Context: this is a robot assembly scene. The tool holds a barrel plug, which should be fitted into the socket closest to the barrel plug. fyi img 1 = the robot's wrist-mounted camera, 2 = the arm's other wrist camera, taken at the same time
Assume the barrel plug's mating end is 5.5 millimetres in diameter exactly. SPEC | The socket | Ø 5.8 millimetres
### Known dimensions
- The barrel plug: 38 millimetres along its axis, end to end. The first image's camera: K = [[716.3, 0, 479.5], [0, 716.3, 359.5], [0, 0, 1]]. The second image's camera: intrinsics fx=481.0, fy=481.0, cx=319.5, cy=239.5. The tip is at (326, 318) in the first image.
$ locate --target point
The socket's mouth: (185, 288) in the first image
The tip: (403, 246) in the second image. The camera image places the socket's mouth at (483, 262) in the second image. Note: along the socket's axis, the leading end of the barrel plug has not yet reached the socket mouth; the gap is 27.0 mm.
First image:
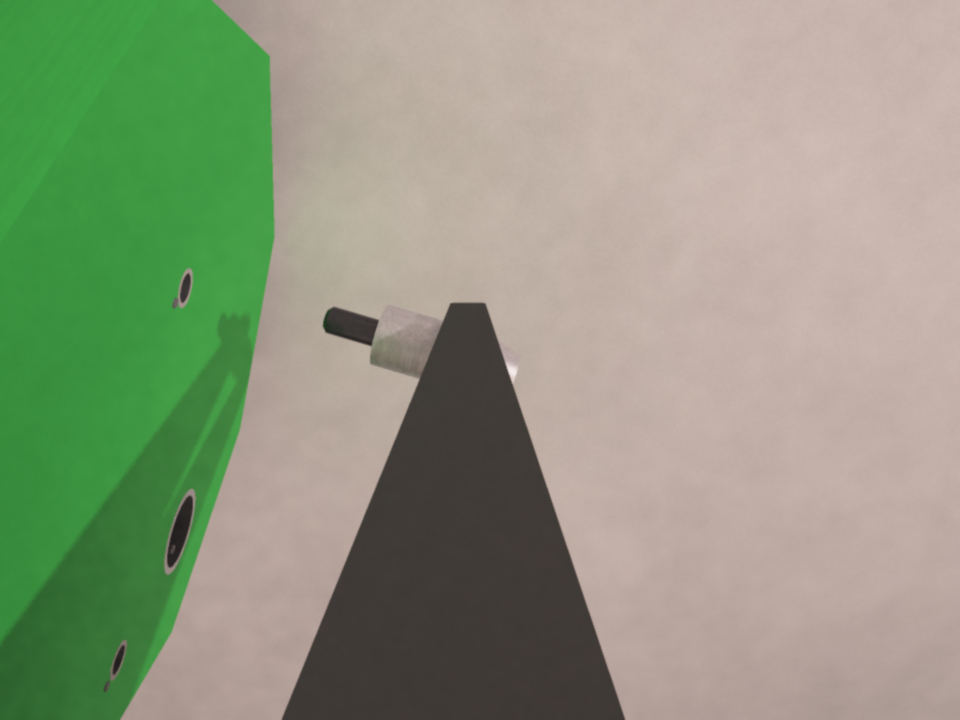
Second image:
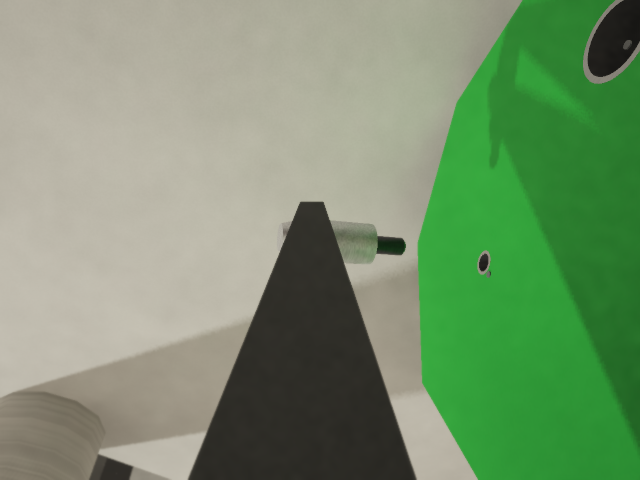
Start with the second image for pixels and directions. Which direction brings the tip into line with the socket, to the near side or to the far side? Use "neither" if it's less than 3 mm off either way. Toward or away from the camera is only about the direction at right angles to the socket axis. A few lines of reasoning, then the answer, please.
The second image: tip at (403, 246), socket at (483, 262)
The first image: tip at (326, 318), socket at (185, 288)
Let g be the gap along the axis, d the offset away from the second image's camera, and s the offset downward in the second image
s ≈ -0.1 mm
In the second image it looks 23.8 mm out along the axis: 0.88 g + 0.47 d = 23.8
In the first image it looks -0.1 mm across the axis (down is positive): -0.93 d - 0.38 s = -0.1
Solving: g = 27.0 mm, d = 0.1 mm
So: neither

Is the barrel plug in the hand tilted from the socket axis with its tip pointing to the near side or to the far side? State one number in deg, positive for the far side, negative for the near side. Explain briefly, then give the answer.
Tip at (403, 246)
30 mm back along its center line: (308, 239)
If it were straight, that would be at (307, 228)
The difference has a component of 1.7 px to the near side
At about 0.46 px/mm, that's 1.7 / 0.46 = 3.7 mm
Its tail end leans asin(3.7 / 30) = 7° that way, so its tip points to the far side
So: 7

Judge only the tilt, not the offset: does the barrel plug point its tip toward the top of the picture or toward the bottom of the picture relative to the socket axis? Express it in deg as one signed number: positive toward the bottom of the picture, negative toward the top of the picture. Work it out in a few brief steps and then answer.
Tip at (403, 246)
30 mm back along its center line: (308, 239)
If it were straight, that would be at (307, 228)
The difference has a component of 10.6 px toward the bottom of the picture
At about 3.42 px/mm, that's 10.6 / 3.42 = 3.1 mm
Its tail end leans asin(3.1 / 30) = 6° that way, so its tip points toward the top of the picture
So: -6

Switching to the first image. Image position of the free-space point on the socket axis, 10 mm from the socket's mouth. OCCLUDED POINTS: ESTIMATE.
(238, 299)

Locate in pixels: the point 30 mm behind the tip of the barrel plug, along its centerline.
(473, 362)

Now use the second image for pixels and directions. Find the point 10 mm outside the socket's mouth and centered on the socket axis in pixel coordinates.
(454, 256)

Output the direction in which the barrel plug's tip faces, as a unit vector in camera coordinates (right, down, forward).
[0.96, 0.07, 0.28]

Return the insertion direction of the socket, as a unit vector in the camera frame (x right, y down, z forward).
[0.97, 0.18, 0.16]

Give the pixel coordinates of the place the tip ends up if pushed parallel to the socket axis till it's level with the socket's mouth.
(483, 262)

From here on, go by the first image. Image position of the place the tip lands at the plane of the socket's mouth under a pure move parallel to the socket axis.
(185, 287)

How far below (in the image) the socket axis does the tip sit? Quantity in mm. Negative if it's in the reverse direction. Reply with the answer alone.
-0.1
